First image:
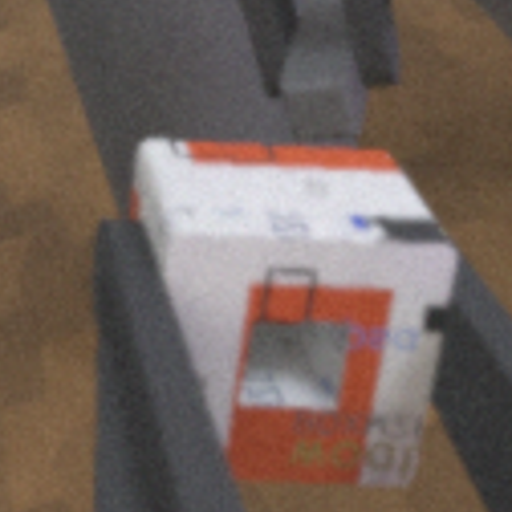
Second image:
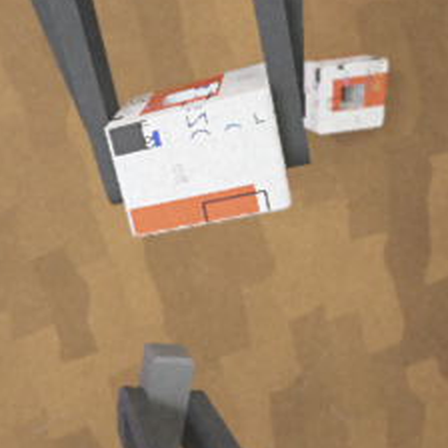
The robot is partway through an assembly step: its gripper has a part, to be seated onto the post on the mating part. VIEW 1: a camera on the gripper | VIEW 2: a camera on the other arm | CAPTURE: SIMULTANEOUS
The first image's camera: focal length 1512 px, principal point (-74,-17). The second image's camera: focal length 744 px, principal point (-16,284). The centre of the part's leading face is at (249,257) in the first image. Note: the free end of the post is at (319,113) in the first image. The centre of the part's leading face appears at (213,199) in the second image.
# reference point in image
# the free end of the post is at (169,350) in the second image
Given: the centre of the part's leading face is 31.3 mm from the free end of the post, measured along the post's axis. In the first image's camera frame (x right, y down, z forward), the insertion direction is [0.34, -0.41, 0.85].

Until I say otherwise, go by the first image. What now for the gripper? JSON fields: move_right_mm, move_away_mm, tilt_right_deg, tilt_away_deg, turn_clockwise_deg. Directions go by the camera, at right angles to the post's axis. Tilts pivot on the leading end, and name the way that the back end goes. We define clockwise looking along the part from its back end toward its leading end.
{"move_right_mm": 3.5, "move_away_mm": -1.6, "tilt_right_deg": -20, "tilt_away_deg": 9, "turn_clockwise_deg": -20}
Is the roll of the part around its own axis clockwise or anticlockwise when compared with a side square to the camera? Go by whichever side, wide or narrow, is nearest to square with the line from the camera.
Clockwise
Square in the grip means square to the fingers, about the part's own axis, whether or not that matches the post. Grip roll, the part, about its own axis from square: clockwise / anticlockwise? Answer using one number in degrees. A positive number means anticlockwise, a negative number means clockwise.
0
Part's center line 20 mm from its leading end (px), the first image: (294,363)
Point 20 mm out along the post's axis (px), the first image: (298,198)
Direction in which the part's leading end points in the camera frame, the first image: [-0.02, -0.33, 0.94]
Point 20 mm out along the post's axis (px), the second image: (184,255)
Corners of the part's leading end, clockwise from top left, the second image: (152,192), (287,163), (291,207), (132,237)
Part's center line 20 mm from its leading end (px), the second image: (189,94)
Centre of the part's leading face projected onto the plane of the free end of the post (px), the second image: (188,351)
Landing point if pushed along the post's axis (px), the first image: (288,116)
